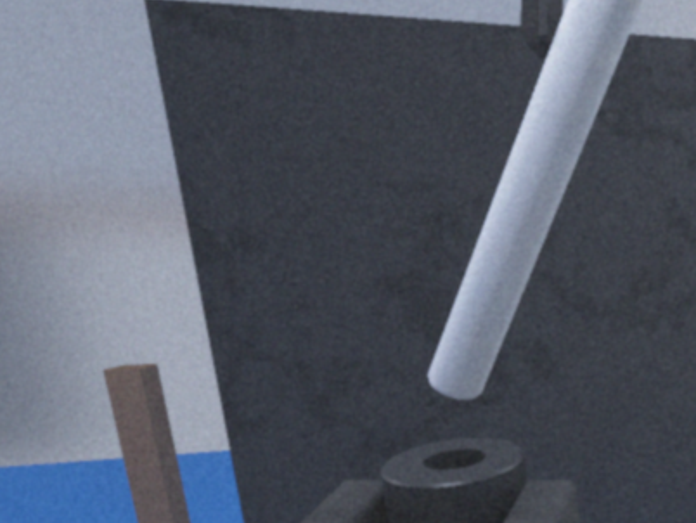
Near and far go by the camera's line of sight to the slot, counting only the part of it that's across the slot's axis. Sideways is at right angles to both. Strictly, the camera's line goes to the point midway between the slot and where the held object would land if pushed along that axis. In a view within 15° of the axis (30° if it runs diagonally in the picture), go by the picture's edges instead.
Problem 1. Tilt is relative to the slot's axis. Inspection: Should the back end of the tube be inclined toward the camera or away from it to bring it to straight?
The back end should be inclined 17° away from the camera.
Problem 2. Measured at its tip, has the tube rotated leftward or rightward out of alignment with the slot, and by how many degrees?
Leftward, 23°
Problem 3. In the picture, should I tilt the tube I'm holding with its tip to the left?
No
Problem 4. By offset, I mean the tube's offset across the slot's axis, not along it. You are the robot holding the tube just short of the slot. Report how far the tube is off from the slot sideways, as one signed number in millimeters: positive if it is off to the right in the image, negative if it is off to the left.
+1.4 mm
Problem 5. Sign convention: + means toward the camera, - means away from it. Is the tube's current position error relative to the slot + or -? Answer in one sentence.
The error is -.
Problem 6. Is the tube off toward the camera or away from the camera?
away from the camera
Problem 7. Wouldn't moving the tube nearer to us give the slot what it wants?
Yes
